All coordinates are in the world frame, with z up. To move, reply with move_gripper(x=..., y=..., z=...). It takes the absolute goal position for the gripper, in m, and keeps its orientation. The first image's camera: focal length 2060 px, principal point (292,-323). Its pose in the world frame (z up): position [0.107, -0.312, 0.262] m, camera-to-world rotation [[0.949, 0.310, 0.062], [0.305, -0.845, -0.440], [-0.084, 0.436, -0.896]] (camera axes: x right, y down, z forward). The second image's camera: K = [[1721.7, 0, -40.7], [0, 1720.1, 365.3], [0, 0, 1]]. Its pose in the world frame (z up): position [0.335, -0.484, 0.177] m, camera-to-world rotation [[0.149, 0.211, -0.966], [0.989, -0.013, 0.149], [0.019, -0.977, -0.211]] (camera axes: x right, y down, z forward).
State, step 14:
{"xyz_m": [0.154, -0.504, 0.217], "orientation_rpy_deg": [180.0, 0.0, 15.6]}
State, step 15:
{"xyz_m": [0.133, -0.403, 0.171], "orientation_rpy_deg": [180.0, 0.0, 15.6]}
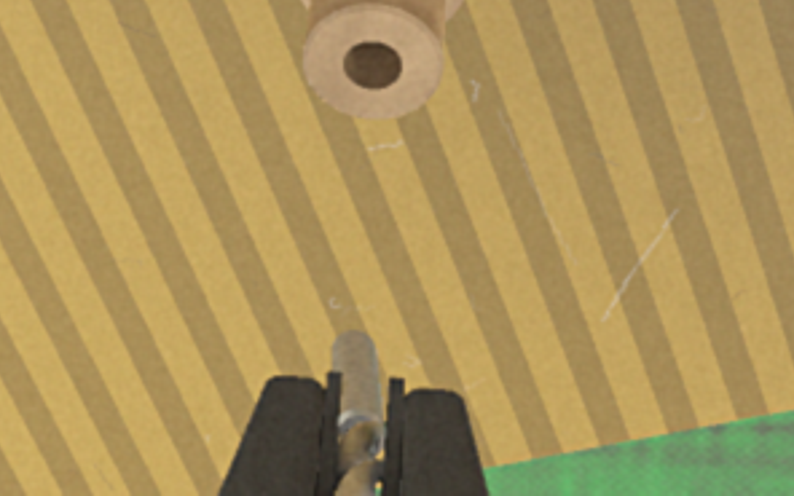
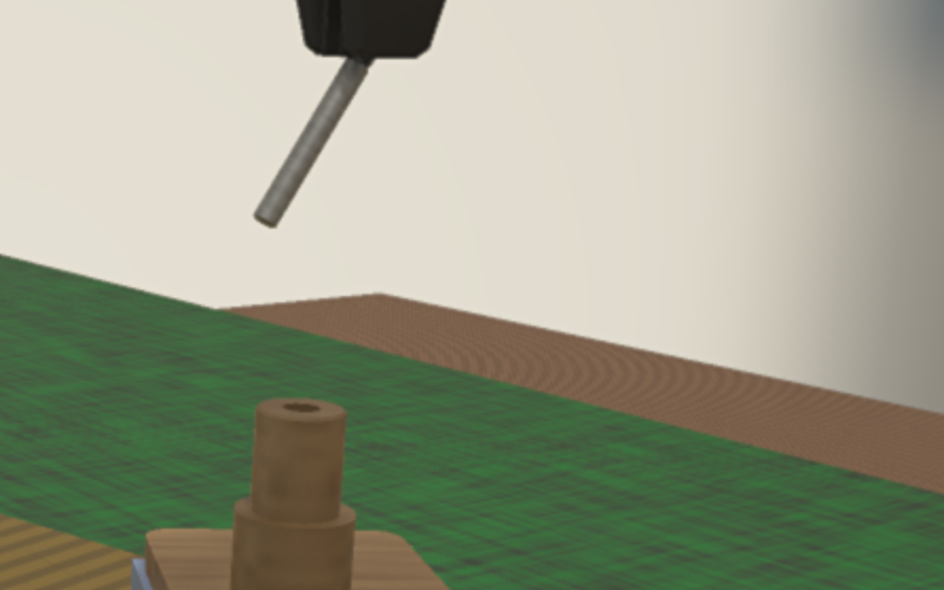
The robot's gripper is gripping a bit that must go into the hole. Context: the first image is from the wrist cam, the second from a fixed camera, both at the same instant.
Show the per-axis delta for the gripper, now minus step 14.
[-0.021, 0.101, -0.046]
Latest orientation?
[180.0, 0.0, 15.6]
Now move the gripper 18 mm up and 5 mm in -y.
move_gripper(x=0.133, y=-0.408, z=0.189)
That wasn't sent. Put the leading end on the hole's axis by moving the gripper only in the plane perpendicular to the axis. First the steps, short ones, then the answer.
Now at [0.133, -0.403, 0.171]
Move by [-0.002, 0.007, 0.000]
x: 0.133 - 0.002 = 0.131
y: -0.403 + 0.007 = -0.396
z: 0.171 + 0.000 = 0.171
Answer: move_gripper(x=0.131, y=-0.396, z=0.171)
